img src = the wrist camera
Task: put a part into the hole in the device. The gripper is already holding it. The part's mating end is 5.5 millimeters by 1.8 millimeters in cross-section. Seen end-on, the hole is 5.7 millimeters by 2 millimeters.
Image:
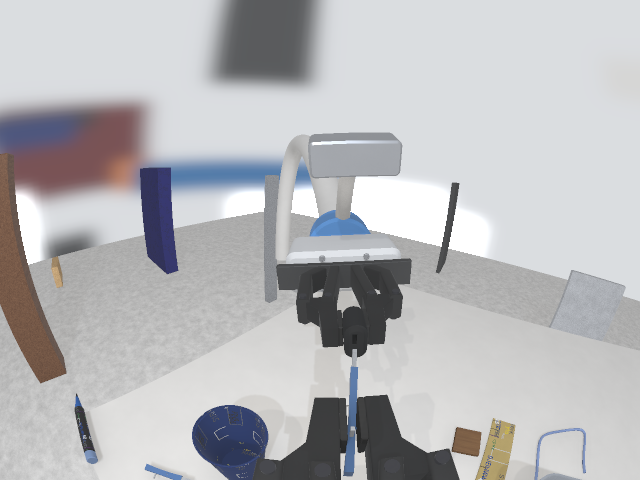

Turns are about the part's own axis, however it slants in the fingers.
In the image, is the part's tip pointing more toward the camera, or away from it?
away

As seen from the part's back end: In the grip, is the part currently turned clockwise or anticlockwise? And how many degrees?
0 degrees
